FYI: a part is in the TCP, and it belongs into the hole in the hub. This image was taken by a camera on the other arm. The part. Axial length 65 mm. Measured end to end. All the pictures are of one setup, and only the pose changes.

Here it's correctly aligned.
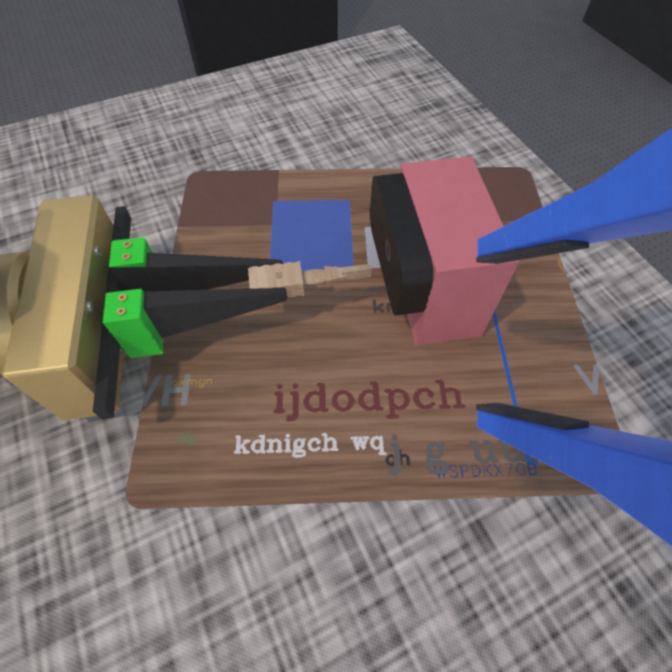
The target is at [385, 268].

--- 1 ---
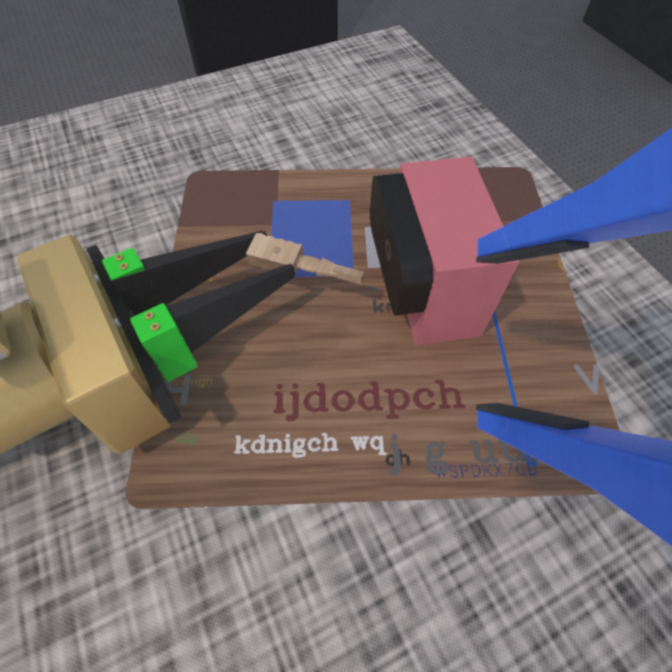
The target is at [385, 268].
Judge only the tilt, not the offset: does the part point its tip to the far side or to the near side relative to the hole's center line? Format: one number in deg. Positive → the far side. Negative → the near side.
-18
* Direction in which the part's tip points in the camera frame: [0.95, 0.27, -0.16]

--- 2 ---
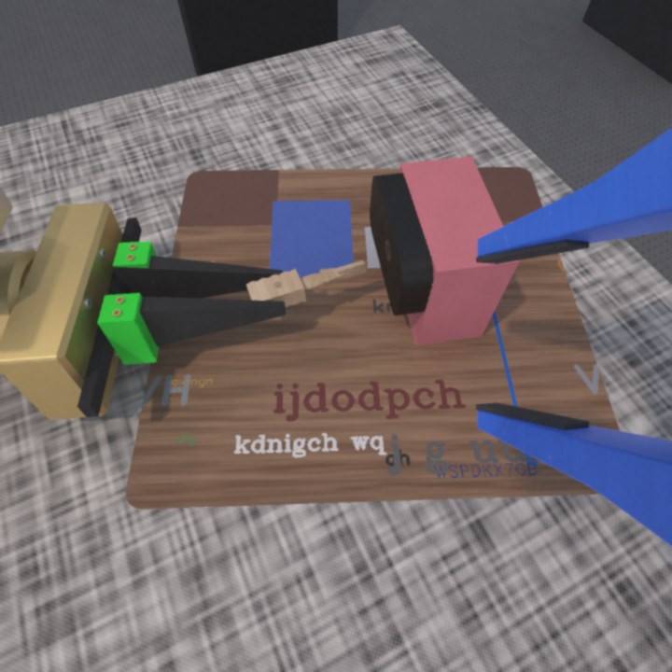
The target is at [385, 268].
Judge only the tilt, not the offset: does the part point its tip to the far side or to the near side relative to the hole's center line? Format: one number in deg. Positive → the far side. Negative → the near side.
7
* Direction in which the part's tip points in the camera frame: [0.93, -0.31, 0.19]

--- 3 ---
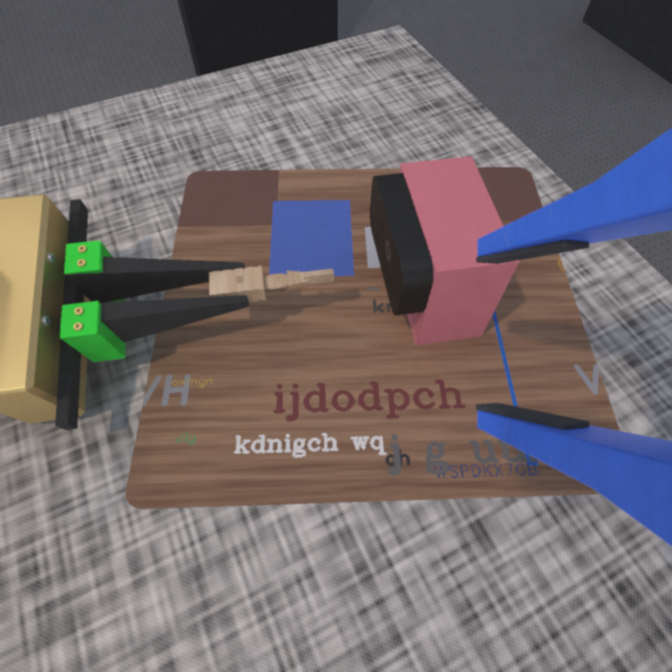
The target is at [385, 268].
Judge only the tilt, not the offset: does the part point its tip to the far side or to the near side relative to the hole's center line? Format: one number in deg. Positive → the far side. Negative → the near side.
0
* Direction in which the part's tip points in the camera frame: [0.99, -0.13, 0.10]

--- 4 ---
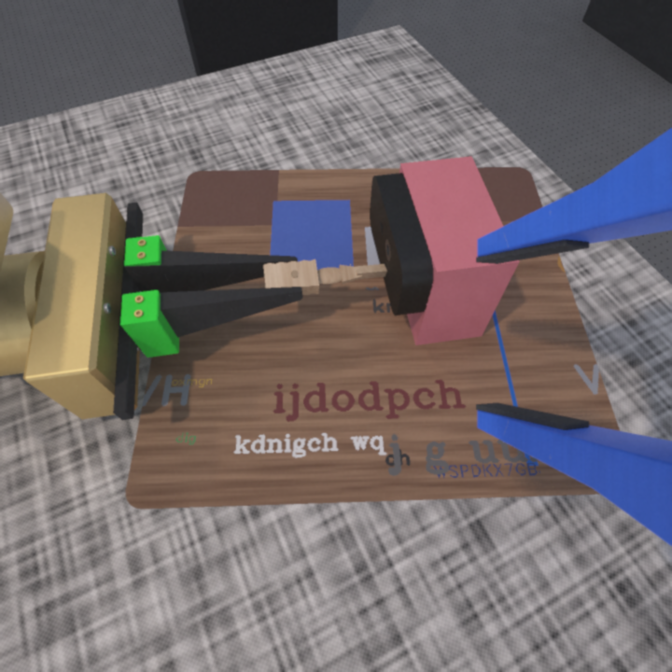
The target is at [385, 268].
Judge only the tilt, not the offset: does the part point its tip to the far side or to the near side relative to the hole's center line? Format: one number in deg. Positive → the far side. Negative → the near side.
2
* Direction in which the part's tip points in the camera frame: [0.99, -0.10, 0.13]

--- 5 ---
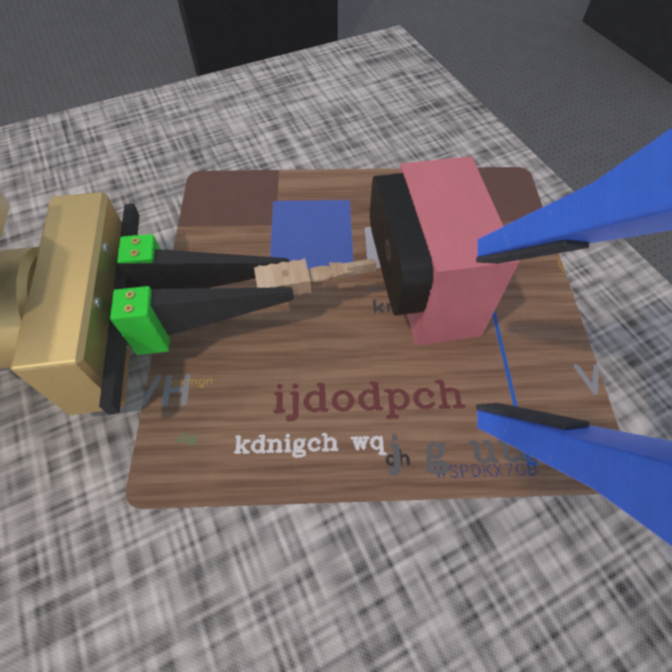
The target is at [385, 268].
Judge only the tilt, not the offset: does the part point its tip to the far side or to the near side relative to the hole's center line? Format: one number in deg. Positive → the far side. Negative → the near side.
2
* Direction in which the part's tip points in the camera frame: [0.98, -0.18, 0.12]

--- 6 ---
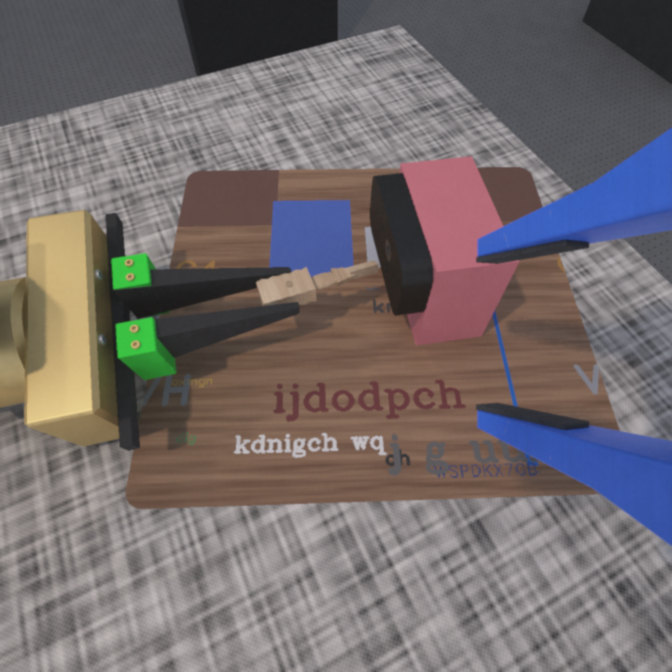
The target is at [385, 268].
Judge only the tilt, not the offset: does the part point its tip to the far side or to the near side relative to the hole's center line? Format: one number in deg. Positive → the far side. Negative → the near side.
7
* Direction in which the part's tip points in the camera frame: [0.94, -0.29, 0.20]

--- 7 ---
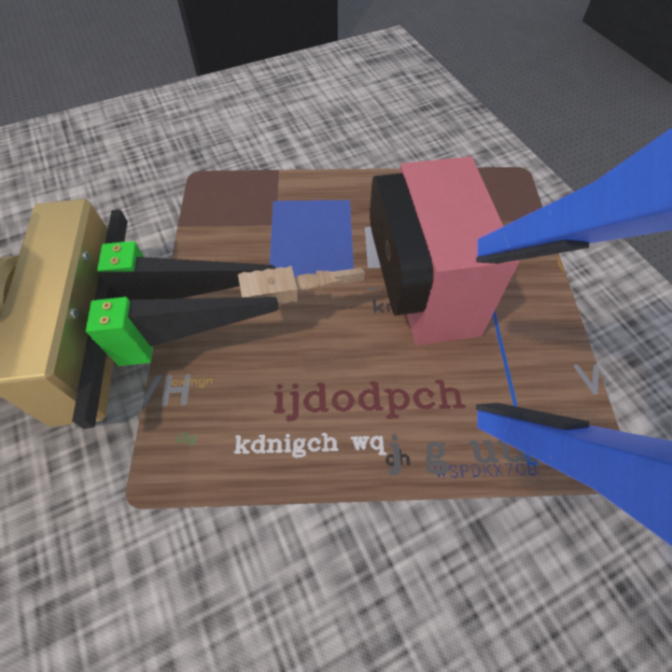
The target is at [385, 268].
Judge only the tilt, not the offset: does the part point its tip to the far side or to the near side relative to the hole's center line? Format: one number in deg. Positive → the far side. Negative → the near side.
6
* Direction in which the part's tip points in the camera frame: [0.97, -0.16, 0.20]
